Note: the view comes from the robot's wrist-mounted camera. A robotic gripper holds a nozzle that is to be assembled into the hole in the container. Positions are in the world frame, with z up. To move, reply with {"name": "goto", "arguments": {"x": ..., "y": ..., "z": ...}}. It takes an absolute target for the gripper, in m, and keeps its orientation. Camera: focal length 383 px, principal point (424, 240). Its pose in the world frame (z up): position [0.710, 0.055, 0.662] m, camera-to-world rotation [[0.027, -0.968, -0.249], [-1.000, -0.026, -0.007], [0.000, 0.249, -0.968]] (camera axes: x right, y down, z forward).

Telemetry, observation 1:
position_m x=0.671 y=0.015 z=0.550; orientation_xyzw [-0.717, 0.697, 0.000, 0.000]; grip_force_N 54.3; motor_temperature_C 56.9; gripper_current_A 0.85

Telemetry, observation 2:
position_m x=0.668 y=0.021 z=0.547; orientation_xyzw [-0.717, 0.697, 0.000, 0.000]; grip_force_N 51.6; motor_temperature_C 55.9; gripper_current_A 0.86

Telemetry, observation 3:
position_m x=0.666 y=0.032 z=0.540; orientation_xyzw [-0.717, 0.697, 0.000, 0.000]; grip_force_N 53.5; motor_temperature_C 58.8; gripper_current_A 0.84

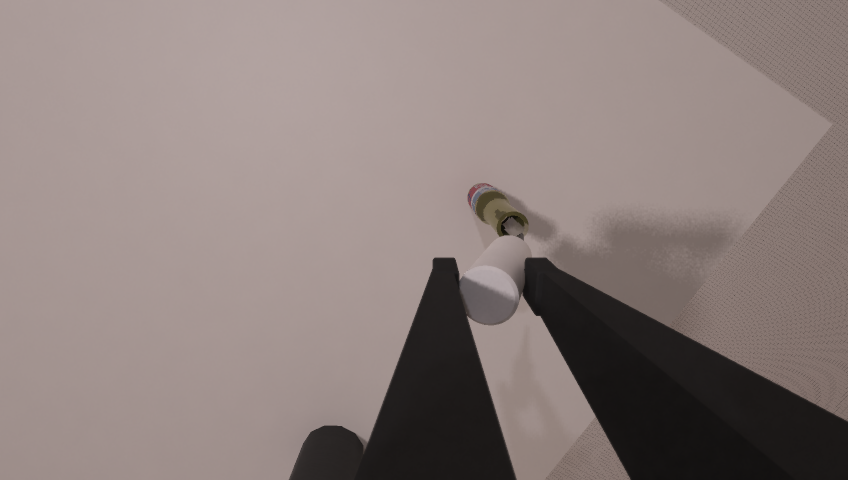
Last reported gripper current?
0.84 A
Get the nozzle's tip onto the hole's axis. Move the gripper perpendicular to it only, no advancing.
{"name": "goto", "arguments": {"x": 0.663, "y": 0.029, "z": 0.540}}
